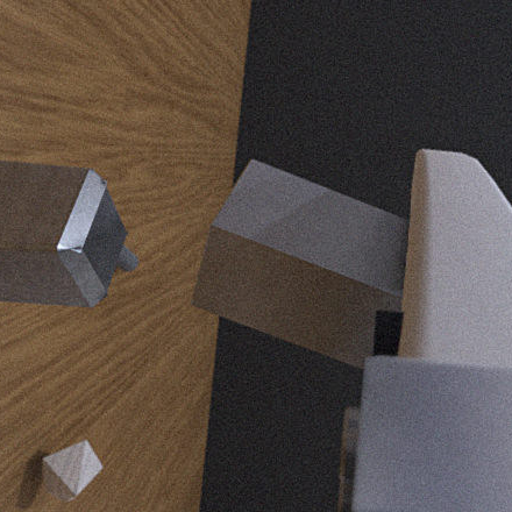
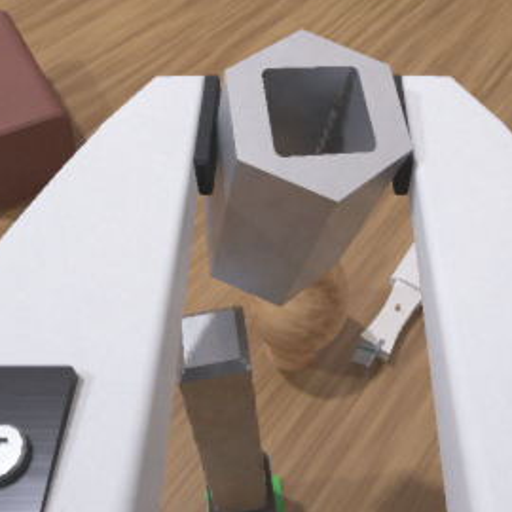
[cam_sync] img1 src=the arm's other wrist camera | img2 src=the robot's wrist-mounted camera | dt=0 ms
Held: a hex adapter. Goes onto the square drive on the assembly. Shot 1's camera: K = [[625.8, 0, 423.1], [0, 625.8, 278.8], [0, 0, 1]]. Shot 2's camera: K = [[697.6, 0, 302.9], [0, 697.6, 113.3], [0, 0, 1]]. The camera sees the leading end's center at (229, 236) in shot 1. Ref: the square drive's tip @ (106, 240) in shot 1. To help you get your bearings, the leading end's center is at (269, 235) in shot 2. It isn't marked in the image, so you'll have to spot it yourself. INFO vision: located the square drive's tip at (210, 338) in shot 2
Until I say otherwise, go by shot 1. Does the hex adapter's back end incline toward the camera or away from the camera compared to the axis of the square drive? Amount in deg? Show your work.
If it were straight, the hex adapter would be seen about 78° from end-on
It's seen about 77° from end-on
Its back end leans 78 - 77 = 1° toward the camera, so its leading end points away from the camera
=> toward, 1°
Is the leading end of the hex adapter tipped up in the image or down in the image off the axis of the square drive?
up
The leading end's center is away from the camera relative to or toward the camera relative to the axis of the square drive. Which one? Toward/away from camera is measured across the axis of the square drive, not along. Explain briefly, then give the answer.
Shot 1: leading end at (229, 236), square drive at (106, 240)
Shot 2: leading end at (269, 235), square drive at (210, 338)
Let g be the gap along the axis, d the offset away from shot 1's camera, and s the offset downward in shot 1
s ≈ -1.8 mm
In shot 1 it looks 16.5 mm out along the axis: 0.93 g + 0.37 d = 16.5
In shot 2 it looks 13.5 mm across the axis (right is positive): 0.86 d + 0.52 s = 13.5
Solving: g = 11.1 mm, d = 16.8 mm
=> away
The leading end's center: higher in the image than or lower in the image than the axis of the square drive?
higher
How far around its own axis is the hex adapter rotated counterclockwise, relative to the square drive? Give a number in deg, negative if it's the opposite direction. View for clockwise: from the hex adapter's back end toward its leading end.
0
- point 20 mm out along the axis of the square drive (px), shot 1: (272, 253)
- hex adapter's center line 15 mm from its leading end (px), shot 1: (323, 272)
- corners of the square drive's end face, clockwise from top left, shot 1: (106, 179), (129, 232), (106, 299), (78, 249)
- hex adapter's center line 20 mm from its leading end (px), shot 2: (289, 185)
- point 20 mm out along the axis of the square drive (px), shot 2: (197, 274)
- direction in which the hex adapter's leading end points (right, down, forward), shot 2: [-0.19, 0.53, 0.83]
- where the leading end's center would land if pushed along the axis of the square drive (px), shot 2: (271, 270)
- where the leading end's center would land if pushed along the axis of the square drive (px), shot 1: (153, 230)
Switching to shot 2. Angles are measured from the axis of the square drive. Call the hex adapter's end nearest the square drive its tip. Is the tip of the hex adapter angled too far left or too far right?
Too far left
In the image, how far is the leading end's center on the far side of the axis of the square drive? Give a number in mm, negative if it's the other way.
11.6
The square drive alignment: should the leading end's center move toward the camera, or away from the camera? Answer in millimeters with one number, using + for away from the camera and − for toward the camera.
-11.6
